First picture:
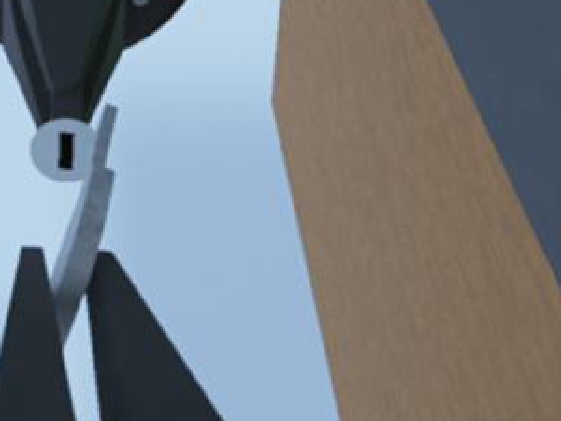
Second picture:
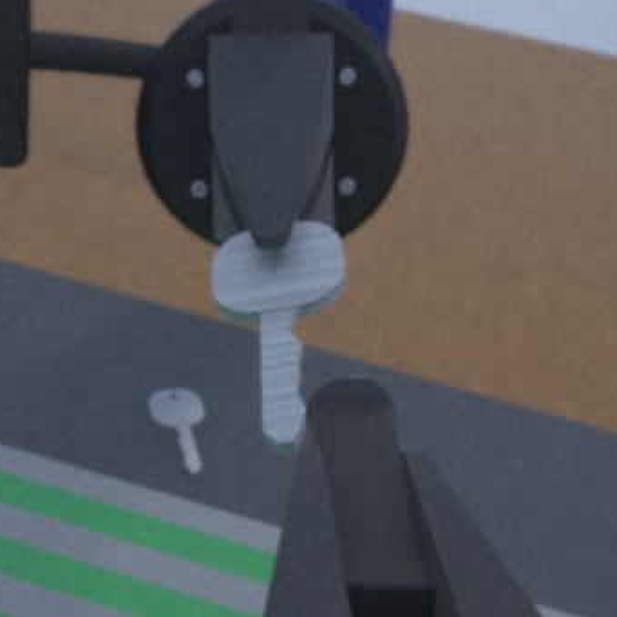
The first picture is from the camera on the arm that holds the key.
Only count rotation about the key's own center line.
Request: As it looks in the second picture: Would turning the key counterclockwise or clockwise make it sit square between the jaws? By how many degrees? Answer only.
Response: clockwise, 10°
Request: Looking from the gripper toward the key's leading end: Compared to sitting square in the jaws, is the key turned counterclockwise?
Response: no
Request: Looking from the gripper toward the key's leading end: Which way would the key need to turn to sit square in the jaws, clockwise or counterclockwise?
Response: counterclockwise
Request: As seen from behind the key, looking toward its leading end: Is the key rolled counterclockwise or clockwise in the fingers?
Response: clockwise
